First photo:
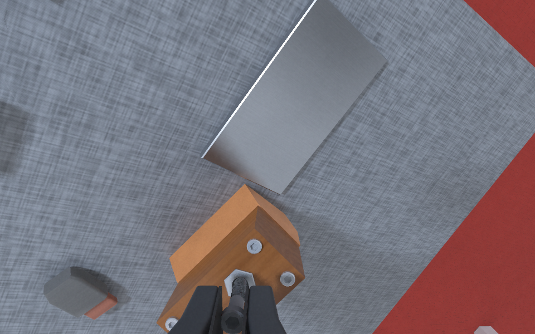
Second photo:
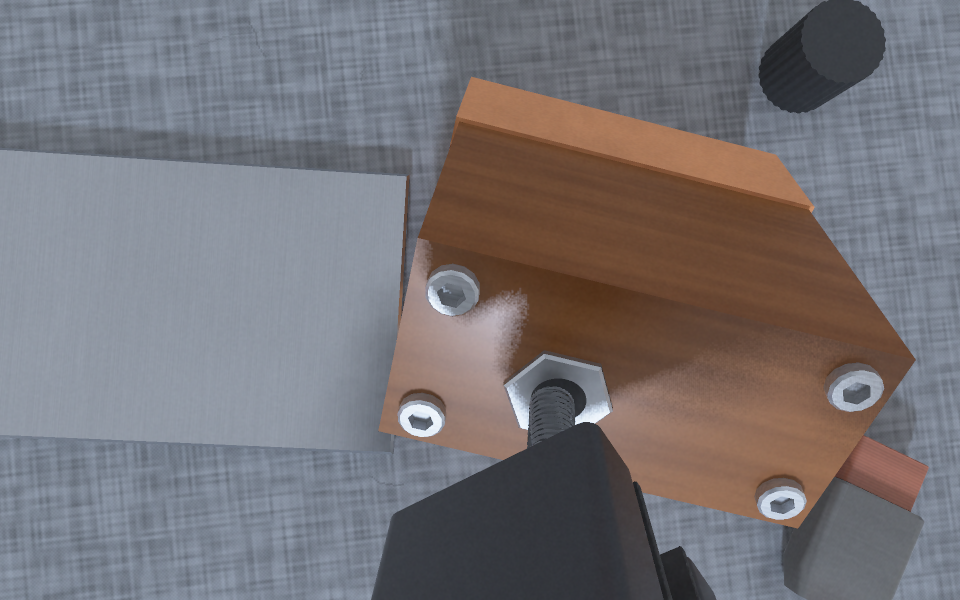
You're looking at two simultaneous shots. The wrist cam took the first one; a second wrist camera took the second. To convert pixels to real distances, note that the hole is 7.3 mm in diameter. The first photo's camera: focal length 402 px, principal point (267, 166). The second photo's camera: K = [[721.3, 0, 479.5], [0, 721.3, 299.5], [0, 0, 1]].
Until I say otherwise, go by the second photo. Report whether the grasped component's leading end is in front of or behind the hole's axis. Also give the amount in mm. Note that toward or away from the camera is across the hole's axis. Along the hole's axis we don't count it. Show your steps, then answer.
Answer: The second photo: leading end at (552, 402), hole at (558, 400)
The first photo: leading end at (240, 283), hole at (240, 285)
Let g be the gap along the axis, d the offset away from the second photo's camera, and s the offset to the right in the second photo
s ≈ -0.8 mm
In the second photo it looks 0.3 mm out along the axis: 0.64 g + 0.77 d + 0.01 s = 0.3
In the first photo it looks 0.1 mm across the axis (right is positive): -0.95 d - 0.32 s = 0.1
Solving: g = 0.3 mm, d = 0.2 mm
=> behind, 0.2 mm

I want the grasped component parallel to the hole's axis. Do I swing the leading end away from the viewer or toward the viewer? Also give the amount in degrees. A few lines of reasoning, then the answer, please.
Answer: If it were straight, the grasped component would be seen about 40° from end-on
It's seen about 40° from end-on
Its rear end leans 40 - 40 = 0°
=> 0°

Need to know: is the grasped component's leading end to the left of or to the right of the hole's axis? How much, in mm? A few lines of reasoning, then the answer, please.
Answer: Leading end at (552, 402), hole at (558, 400)
Gap along the axis ≈ 0.2 mm
Pushed straight in, it lands at (552, 401)
Its miss has a component of 6.4 px to the left
Scale that way ≈ 7.62 px/mm
Offset = 6.4 / 7.62 = 0.8 mm
=> left, 0.8 mm
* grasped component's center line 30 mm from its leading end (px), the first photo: (233, 317)
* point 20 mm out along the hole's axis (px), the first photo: (236, 307)
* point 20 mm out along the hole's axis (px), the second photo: (559, 519)
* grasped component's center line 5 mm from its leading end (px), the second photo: (551, 428)
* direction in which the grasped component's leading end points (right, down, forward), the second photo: [0.10, -0.53, 0.84]
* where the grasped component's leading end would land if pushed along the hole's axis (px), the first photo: (240, 283)

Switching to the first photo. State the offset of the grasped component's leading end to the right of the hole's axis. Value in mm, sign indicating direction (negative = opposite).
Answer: 0.1
